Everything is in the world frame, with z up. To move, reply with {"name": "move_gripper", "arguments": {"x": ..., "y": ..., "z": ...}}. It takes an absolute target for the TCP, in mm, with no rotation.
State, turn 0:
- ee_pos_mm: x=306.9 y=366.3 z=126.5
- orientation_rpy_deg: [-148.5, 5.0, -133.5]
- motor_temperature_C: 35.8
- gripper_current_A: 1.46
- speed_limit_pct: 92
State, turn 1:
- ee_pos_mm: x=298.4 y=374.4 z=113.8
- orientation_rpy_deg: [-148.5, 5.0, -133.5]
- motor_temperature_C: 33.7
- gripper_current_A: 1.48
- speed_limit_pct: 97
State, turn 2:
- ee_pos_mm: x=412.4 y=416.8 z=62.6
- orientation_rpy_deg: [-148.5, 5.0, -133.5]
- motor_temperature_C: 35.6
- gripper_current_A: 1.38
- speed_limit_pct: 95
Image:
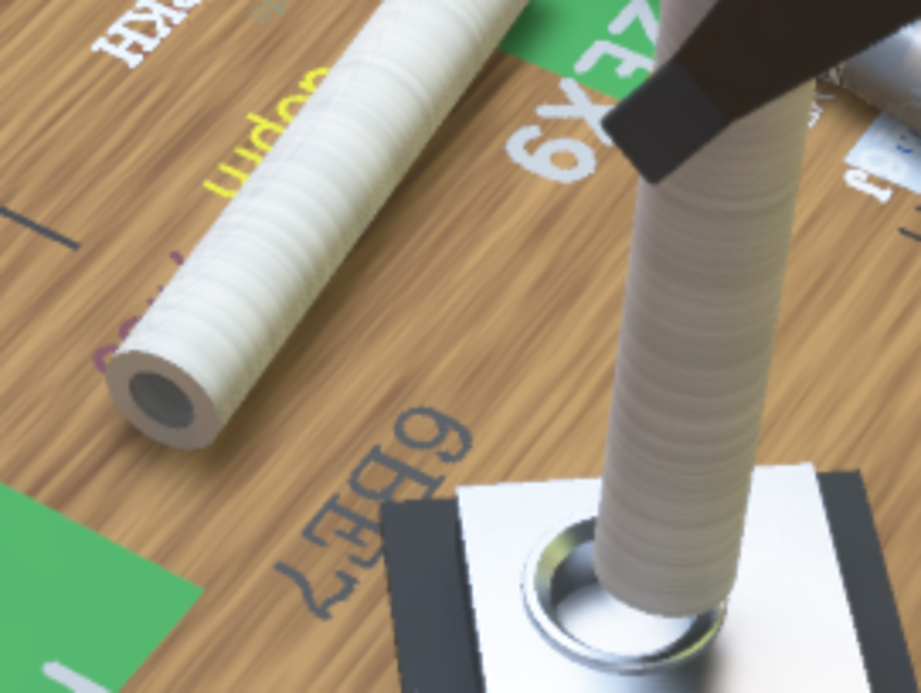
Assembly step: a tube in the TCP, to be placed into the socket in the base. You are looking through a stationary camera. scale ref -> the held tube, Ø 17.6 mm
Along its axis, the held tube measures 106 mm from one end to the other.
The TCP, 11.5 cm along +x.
{"name": "move_gripper", "arguments": {"x": 527.4, "y": 416.8, "z": 62.6}}
